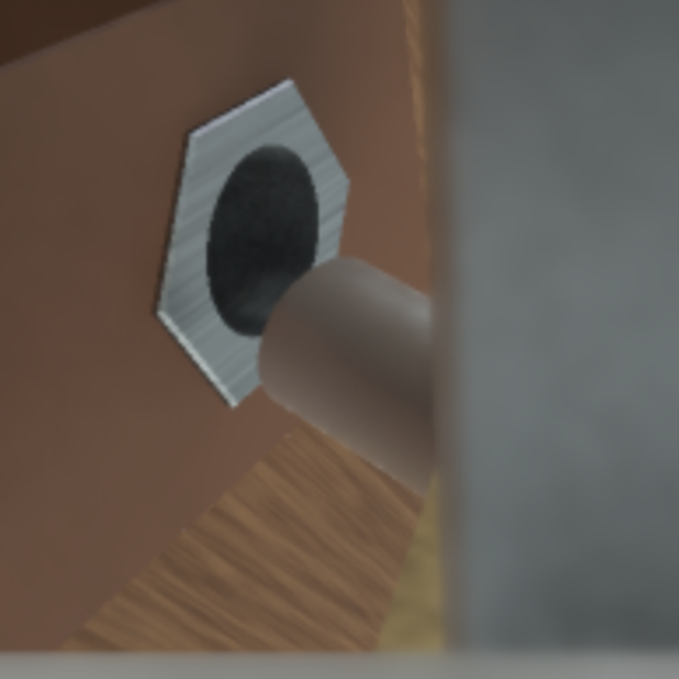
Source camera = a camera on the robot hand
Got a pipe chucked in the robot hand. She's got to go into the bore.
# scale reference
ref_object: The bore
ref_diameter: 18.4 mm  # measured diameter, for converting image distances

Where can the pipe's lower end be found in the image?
(321, 331)
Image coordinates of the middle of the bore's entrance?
(266, 240)
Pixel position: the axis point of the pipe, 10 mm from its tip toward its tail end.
(400, 378)
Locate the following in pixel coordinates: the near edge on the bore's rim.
(208, 230)
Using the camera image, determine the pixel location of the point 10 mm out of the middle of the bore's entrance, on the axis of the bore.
(357, 251)
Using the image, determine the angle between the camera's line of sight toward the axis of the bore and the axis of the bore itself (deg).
57°
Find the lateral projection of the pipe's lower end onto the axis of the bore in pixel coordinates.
(358, 251)
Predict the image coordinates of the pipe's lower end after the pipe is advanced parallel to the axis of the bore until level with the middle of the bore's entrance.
(227, 318)
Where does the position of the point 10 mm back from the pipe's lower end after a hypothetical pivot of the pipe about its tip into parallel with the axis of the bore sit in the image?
(420, 344)
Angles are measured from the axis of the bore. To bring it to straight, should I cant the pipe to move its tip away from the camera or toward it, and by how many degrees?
Tip toward the camera, 10°
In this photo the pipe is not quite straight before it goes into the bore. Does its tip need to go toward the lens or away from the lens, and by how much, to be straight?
Toward the lens, 10°
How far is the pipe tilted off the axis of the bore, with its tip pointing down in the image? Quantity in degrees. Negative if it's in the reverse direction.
-17
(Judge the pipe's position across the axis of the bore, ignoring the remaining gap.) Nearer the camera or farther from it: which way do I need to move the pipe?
Farther from it.
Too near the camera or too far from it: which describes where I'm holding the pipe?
Too near the camera.
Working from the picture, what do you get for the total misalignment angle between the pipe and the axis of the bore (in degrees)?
20°
